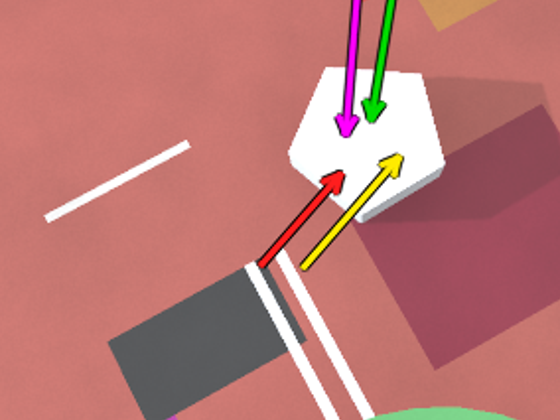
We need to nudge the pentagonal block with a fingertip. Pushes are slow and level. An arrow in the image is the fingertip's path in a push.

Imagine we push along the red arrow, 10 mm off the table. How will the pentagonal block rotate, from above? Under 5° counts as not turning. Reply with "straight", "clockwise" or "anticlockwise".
straight
